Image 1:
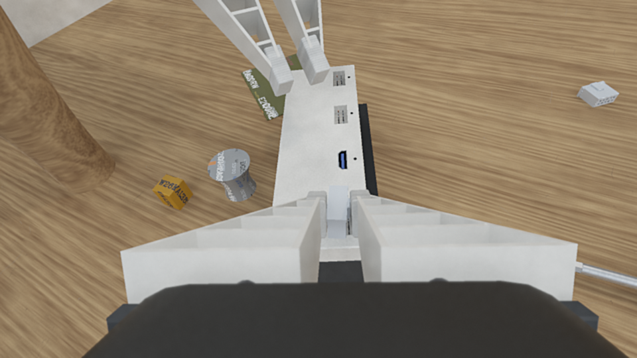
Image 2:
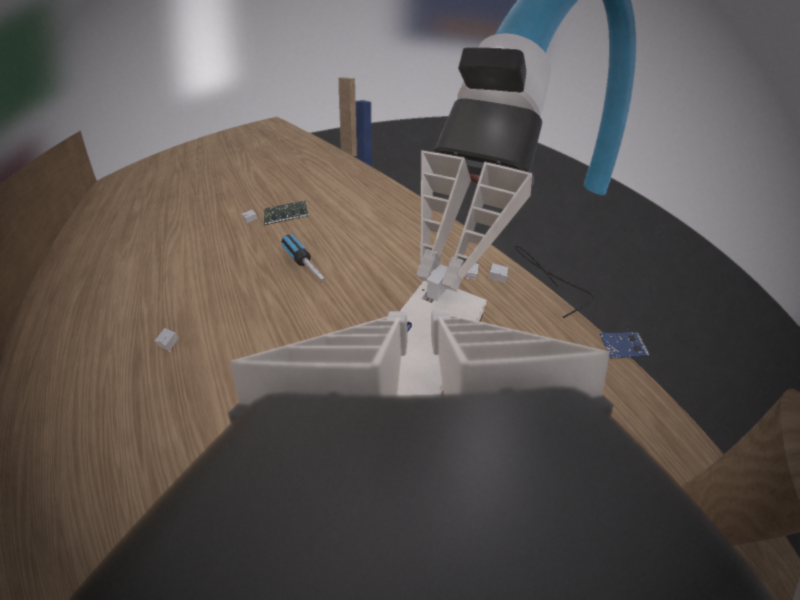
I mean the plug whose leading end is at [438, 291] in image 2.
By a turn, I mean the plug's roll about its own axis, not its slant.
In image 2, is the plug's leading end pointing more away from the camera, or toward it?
Away

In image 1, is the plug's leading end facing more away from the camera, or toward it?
Away

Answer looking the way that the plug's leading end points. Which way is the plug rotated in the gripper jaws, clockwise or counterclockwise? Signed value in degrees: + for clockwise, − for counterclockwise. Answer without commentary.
+5
